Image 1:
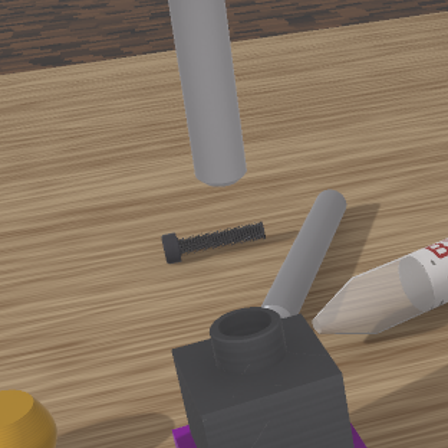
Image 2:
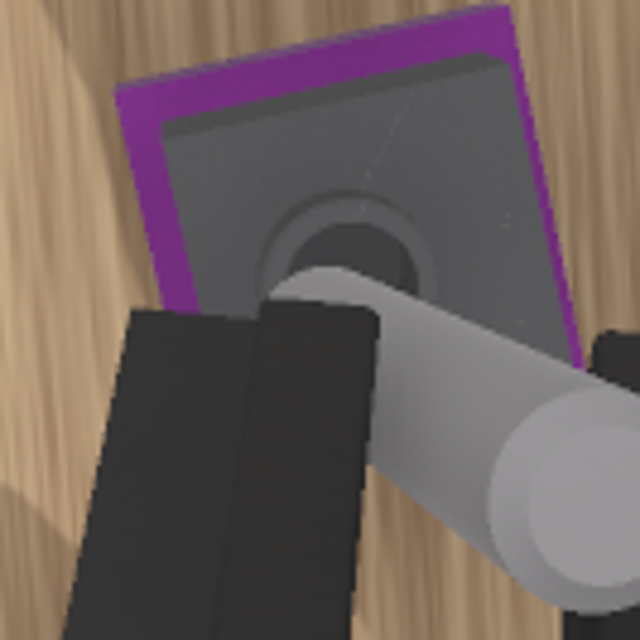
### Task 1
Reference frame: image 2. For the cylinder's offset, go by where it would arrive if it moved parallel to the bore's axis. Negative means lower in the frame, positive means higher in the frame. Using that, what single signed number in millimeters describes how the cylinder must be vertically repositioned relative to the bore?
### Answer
-1 mm

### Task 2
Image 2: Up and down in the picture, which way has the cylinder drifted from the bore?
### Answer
Up

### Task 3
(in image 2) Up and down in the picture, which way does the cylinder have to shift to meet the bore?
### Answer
Down

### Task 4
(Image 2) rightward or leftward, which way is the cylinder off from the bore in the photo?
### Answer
leftward

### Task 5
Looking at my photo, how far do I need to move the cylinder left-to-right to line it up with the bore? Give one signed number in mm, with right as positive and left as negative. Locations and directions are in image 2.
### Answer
+4 mm

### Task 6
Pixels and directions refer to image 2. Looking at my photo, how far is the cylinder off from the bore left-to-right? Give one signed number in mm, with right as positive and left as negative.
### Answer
-4 mm

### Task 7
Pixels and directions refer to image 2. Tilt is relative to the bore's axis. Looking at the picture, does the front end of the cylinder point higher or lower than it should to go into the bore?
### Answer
lower

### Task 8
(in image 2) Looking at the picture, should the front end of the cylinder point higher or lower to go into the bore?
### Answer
higher

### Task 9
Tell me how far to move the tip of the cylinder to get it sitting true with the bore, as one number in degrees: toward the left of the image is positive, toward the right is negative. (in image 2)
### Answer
-6°

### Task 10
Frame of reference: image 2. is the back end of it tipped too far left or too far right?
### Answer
right

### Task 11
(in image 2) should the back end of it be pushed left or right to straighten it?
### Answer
left
